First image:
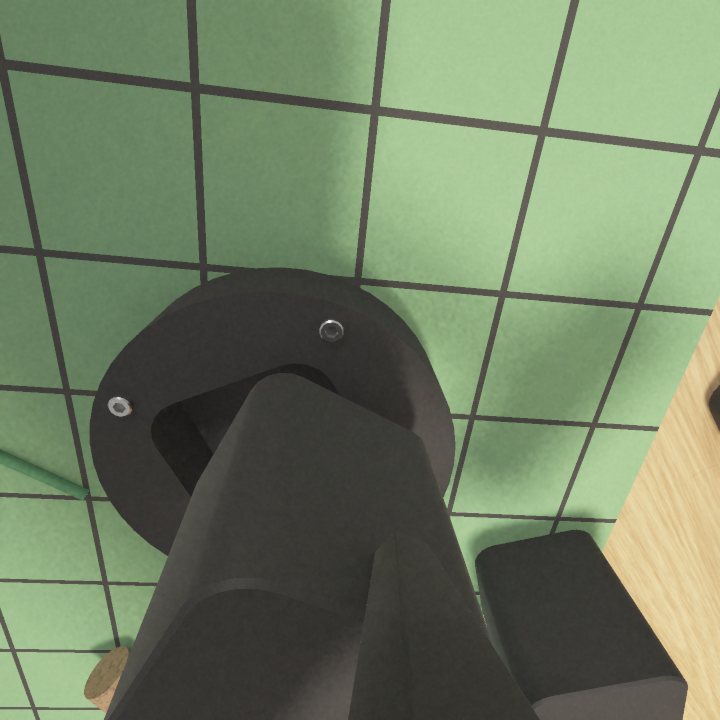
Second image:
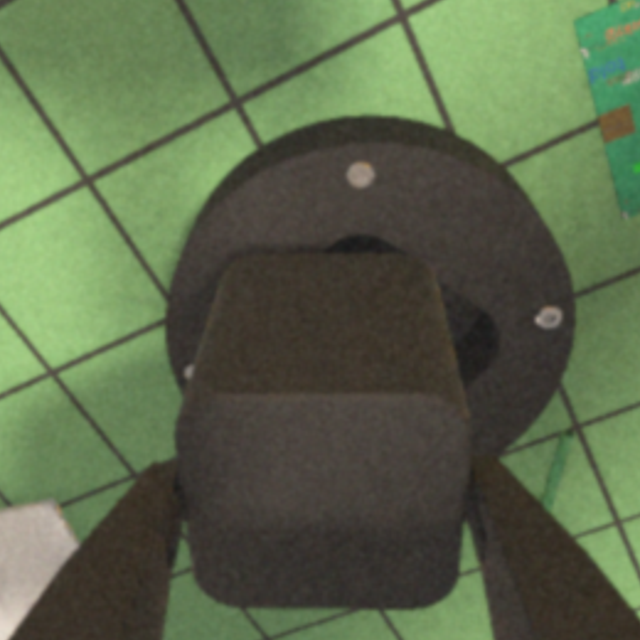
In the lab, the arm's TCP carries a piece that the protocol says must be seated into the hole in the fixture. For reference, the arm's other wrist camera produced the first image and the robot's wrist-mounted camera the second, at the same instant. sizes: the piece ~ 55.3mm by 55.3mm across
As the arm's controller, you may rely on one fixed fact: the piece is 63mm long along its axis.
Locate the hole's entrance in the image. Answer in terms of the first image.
(268, 461)
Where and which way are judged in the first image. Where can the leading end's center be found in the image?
(310, 474)
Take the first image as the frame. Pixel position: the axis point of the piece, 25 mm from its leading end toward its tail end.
(307, 541)
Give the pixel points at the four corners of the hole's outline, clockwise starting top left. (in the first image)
(134, 417), (319, 352), (385, 499), (227, 548)
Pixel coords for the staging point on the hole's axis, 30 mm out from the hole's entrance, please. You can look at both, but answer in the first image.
(252, 533)
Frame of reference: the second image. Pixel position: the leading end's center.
(329, 347)
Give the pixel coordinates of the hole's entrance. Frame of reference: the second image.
(370, 353)
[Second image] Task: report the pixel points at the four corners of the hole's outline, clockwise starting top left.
(353, 216), (520, 337), (384, 467), (225, 369)
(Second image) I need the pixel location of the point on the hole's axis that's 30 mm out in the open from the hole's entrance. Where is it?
(376, 416)
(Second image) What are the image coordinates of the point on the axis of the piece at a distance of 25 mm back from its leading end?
(327, 401)
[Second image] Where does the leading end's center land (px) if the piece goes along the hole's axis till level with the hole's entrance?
(329, 323)
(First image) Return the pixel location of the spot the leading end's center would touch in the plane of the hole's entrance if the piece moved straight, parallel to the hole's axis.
(313, 448)
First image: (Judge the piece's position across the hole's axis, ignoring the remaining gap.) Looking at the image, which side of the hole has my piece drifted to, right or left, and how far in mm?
Right, 14 mm
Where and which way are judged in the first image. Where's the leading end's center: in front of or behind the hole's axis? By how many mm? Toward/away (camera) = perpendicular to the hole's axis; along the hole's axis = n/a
in front, 7 mm
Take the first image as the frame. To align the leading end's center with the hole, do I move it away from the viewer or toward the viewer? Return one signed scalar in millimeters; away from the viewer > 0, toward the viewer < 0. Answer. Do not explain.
+7
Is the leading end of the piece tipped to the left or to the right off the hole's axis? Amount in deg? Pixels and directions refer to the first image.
left, 1.2°
